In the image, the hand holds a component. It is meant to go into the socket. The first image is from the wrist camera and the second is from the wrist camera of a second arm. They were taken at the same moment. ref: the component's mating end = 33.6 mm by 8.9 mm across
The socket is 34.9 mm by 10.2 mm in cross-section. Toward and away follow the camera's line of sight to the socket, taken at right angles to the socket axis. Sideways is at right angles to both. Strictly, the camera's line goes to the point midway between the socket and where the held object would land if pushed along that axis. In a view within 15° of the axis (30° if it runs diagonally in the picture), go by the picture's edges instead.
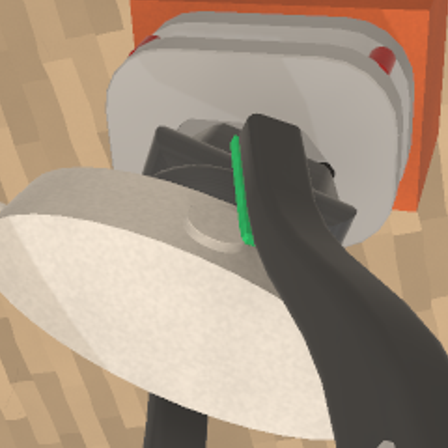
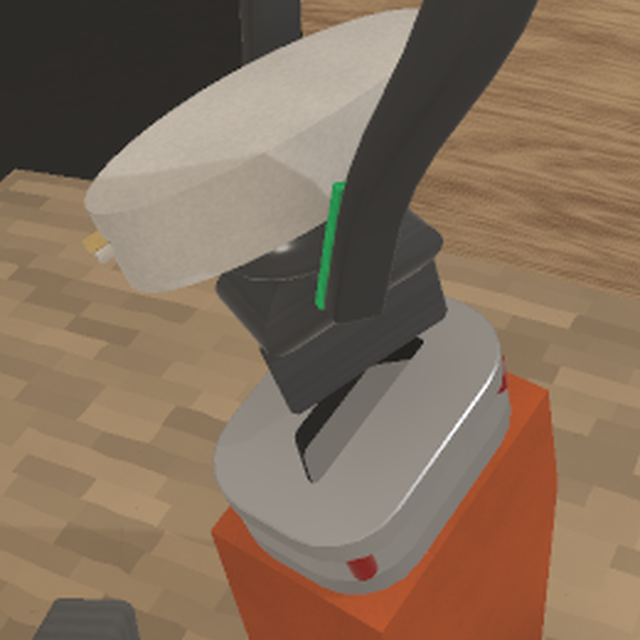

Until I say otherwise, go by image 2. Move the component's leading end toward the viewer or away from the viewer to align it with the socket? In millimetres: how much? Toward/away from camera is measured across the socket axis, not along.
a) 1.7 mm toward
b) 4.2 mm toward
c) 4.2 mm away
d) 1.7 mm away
b
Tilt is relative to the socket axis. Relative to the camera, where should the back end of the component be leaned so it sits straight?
Toward the camera
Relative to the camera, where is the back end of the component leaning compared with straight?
Away from the camera
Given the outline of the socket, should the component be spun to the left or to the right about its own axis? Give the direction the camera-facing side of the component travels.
right
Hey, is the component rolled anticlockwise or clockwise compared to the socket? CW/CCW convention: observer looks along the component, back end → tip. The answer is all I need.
clockwise
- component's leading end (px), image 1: (267, 164)
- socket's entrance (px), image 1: (243, 147)
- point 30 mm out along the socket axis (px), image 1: (191, 227)
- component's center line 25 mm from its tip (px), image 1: (232, 225)
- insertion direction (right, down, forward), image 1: [0.33, -0.52, 0.79]
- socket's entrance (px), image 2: (350, 399)
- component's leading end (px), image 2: (360, 352)
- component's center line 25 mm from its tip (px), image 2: (322, 252)
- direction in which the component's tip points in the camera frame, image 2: [0.18, 0.50, 0.85]
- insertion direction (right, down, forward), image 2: [0.15, 0.43, 0.89]
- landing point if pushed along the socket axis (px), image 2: (368, 373)
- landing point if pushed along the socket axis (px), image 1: (276, 148)
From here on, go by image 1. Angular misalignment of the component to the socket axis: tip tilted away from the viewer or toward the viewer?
away
